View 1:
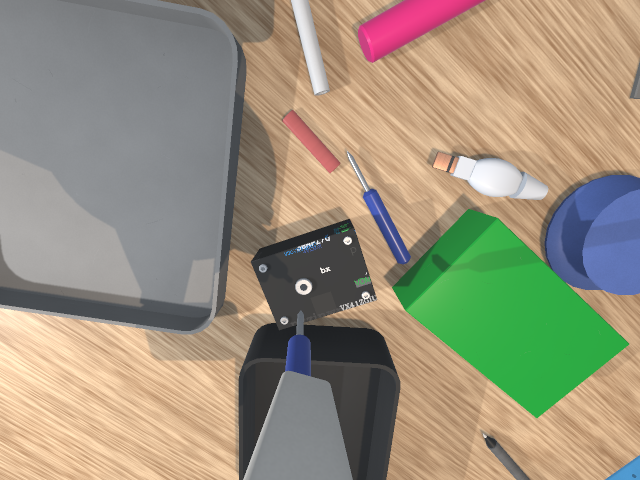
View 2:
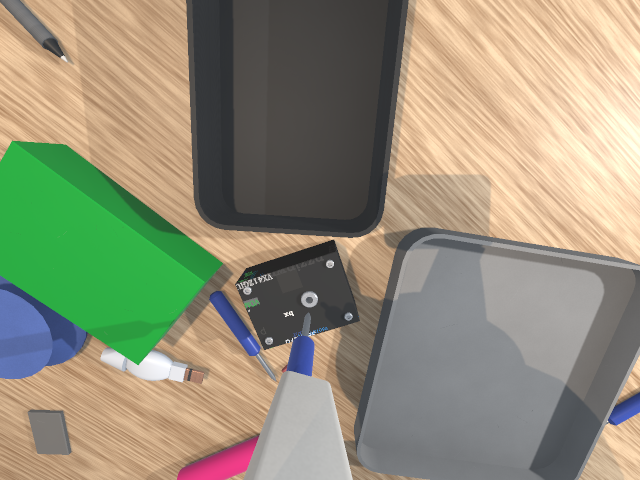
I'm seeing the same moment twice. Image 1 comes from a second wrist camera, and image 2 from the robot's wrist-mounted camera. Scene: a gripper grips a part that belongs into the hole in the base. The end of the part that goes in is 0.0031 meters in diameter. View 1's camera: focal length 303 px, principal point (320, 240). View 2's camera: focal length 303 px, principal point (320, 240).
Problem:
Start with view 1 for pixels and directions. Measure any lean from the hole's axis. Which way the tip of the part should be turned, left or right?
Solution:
It should be turned to the right.
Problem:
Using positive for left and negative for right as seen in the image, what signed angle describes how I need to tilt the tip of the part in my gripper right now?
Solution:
-2.3°
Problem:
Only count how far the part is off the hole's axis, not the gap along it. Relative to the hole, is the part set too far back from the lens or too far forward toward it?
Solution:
Too far back from the lens, 3.3 mm.
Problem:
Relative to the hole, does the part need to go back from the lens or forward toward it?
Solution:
Forward toward the lens, 3.3 mm.
